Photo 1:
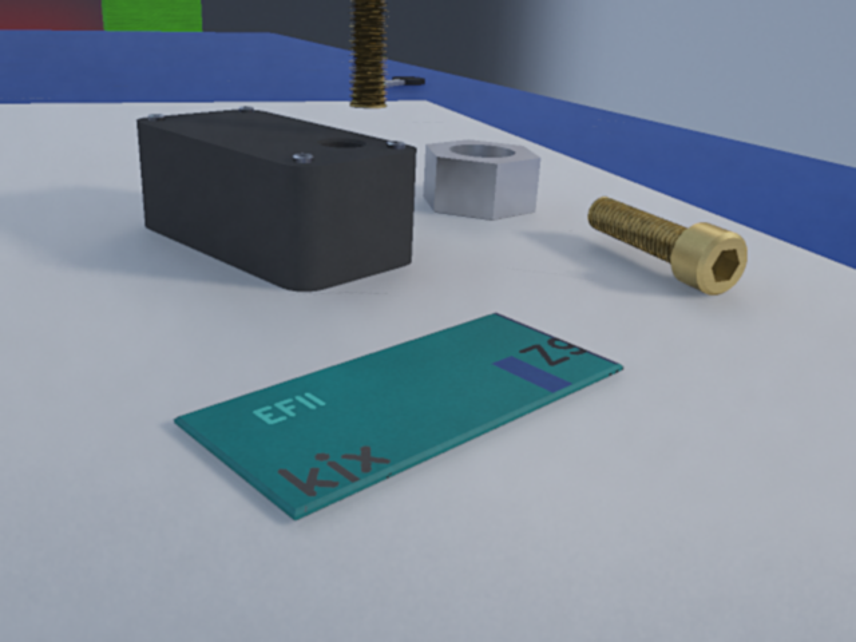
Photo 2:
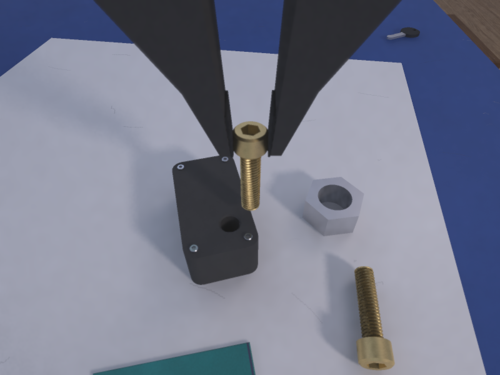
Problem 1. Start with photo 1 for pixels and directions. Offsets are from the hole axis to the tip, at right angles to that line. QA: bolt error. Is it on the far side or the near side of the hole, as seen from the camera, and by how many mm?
Far side, 11.4 mm
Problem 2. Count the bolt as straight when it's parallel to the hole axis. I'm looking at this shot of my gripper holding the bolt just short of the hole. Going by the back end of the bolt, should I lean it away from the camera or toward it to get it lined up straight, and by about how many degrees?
Toward the camera, 3°
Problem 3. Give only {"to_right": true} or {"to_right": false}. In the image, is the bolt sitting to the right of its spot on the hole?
{"to_right": true}
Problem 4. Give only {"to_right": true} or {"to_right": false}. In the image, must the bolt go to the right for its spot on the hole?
{"to_right": false}
